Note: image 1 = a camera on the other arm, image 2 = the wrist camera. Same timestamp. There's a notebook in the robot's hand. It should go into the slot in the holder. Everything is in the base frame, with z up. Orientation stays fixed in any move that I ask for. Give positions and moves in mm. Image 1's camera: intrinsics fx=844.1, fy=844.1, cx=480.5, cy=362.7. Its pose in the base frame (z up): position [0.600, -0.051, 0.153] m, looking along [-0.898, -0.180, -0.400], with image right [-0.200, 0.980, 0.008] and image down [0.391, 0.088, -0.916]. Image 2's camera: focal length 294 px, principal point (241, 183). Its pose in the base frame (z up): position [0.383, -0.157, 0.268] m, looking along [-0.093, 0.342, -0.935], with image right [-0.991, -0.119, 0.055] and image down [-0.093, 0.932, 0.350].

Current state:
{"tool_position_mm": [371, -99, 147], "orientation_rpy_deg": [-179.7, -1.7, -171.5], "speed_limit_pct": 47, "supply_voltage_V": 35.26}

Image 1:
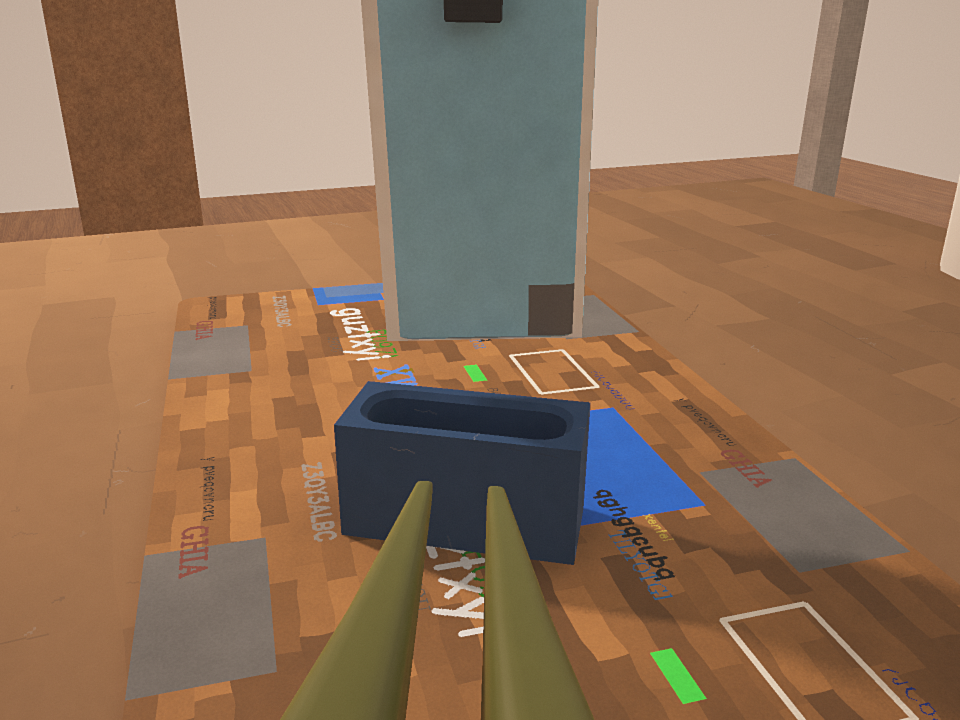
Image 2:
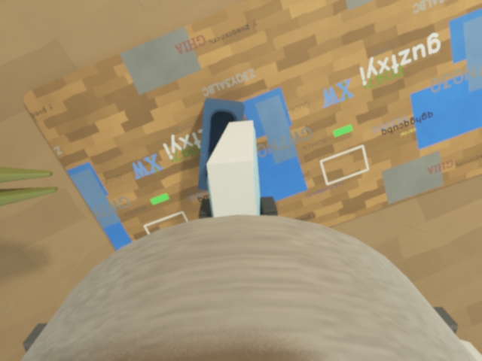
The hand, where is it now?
[371, -99, 147]

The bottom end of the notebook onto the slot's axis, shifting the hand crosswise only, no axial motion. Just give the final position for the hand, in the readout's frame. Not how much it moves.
[390, -101, 147]

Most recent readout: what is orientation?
[-179.7, -1.7, -171.5]
